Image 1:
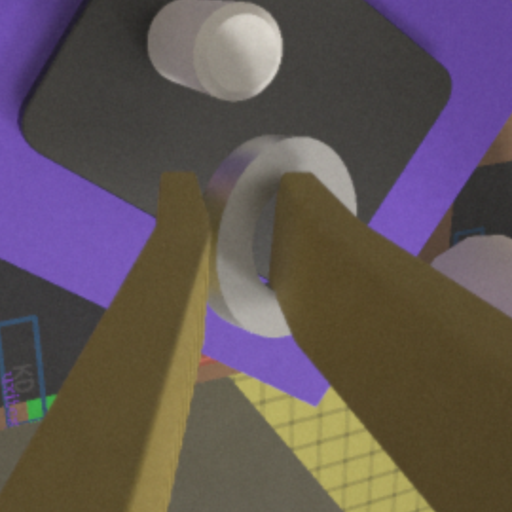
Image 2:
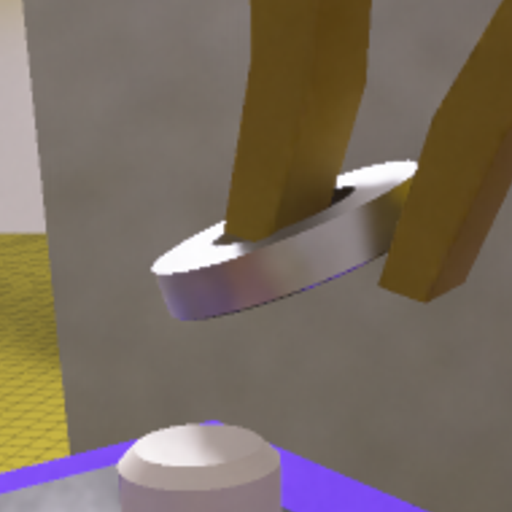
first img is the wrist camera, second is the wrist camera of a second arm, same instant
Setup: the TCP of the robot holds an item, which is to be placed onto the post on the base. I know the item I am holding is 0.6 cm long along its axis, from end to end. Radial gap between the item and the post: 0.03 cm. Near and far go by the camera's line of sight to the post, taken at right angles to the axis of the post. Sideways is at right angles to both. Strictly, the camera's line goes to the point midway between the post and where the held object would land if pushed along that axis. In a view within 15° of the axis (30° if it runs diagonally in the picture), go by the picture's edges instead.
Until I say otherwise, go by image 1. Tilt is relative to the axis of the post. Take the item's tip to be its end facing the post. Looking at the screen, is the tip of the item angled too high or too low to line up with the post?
Too low
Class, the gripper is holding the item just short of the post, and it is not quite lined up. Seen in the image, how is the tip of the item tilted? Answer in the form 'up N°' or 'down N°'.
down 13°
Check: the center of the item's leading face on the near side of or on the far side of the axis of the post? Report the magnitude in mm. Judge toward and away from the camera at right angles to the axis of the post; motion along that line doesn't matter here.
far side, 11 mm
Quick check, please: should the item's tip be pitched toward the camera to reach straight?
No
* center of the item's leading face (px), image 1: (265, 231)
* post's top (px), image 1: (243, 53)
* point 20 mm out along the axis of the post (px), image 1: (304, 67)
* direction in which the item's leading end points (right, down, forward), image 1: [-0.56, -0.13, 0.82]
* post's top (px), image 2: (198, 444)
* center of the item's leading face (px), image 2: (298, 263)
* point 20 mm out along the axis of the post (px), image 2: (187, 254)
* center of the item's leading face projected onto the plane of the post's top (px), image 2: (301, 372)
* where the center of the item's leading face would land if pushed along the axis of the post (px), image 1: (230, 207)
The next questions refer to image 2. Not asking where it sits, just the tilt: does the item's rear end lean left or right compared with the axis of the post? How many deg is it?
left, 18 degrees
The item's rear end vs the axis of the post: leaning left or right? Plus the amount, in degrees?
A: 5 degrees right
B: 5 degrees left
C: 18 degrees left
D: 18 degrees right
C
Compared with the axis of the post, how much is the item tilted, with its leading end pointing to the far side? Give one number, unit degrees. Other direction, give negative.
-1
